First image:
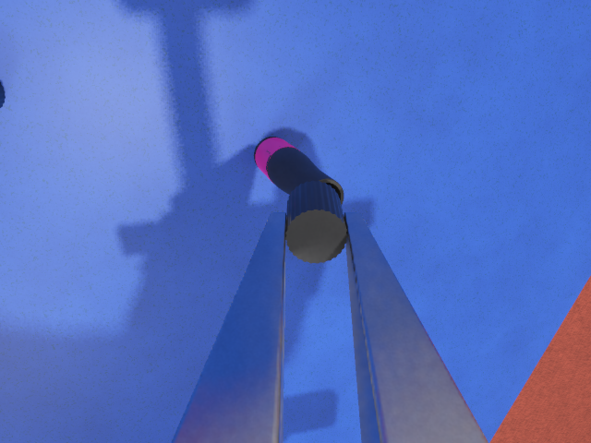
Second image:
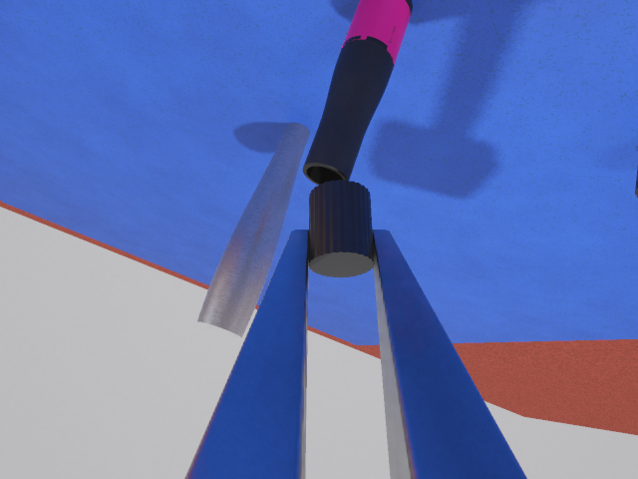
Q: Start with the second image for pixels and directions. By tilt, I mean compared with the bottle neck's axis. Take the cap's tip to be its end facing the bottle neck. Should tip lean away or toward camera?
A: toward
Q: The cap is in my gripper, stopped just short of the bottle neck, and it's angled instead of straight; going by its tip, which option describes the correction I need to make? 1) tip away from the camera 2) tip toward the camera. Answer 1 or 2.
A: 2
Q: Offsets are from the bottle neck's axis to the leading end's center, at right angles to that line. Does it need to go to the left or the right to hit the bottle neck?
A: left
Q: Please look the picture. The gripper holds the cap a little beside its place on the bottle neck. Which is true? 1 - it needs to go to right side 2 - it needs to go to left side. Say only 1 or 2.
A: 2
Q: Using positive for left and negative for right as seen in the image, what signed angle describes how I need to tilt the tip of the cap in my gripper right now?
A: -17°
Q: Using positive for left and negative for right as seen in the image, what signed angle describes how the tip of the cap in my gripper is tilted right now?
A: 17°
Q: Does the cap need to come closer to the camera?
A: No.
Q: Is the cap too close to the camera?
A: Yes.
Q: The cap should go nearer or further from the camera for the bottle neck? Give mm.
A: Further, 1.1 mm.
